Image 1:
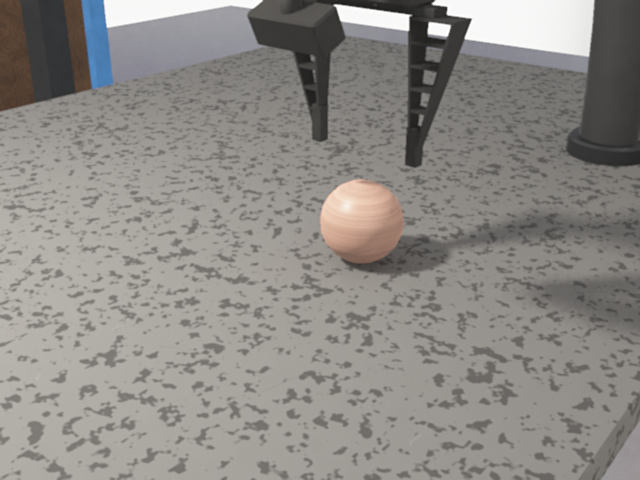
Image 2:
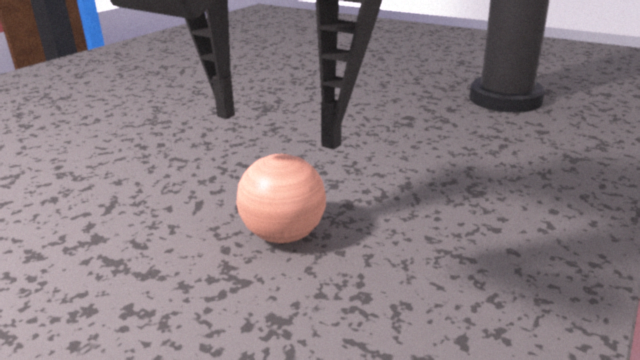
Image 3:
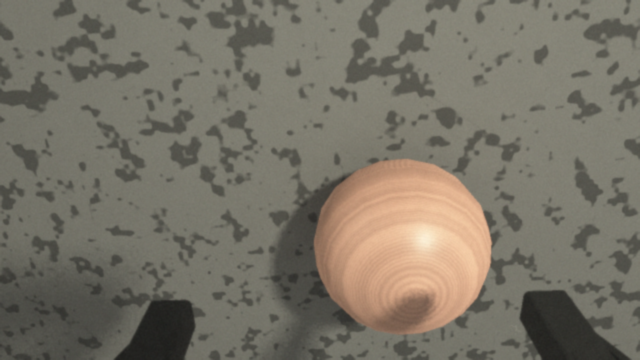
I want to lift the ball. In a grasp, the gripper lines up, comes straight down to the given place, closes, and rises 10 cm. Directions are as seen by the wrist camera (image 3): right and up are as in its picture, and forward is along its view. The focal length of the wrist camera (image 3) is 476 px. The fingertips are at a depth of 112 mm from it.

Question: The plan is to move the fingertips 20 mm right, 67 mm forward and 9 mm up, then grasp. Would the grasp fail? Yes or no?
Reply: No

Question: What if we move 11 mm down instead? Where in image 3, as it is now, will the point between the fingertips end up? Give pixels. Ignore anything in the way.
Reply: (356, 355)

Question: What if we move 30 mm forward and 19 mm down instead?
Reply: (348, 346)
